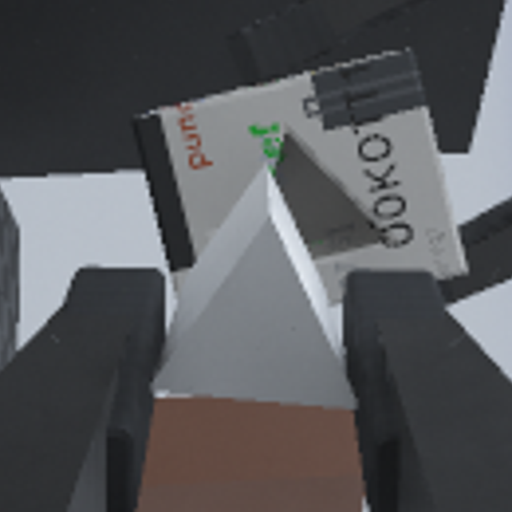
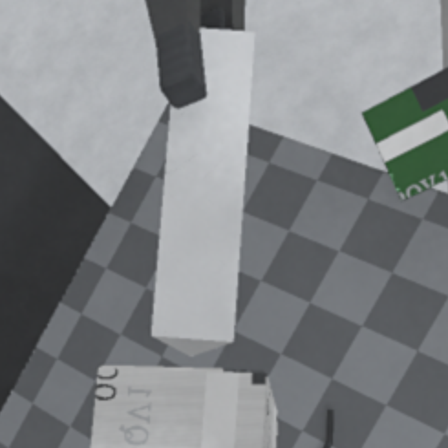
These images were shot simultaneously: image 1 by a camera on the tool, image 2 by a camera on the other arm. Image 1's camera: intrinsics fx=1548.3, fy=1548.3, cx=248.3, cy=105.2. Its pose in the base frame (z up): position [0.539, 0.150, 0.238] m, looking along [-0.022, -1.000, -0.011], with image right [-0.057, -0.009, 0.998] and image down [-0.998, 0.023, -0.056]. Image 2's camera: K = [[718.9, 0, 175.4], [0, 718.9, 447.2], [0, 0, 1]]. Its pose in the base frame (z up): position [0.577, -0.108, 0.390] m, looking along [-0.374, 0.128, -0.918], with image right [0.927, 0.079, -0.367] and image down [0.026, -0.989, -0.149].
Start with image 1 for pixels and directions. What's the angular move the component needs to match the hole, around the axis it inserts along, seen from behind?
19.1 degrees counterclockwise

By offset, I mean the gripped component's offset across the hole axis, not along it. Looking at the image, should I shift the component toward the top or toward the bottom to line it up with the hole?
Shift it toward the top of the image.

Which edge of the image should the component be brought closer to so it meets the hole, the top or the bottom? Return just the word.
top
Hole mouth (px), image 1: (306, 216)
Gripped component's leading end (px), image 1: (258, 241)
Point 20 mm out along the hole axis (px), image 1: (311, 231)
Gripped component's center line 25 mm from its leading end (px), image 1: (258, 263)
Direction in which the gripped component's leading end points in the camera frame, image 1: [0.01, -0.02, 1.00]
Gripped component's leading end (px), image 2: (191, 345)
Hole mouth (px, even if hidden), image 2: (184, 389)
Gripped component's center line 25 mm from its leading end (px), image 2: (199, 244)
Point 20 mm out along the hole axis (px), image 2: (190, 303)
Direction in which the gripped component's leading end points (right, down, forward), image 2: [-0.08, 0.99, -0.13]
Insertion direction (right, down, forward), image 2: [-0.08, 0.99, -0.13]
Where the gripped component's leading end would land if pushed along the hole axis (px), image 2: (187, 395)
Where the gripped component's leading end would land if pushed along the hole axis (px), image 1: (258, 231)
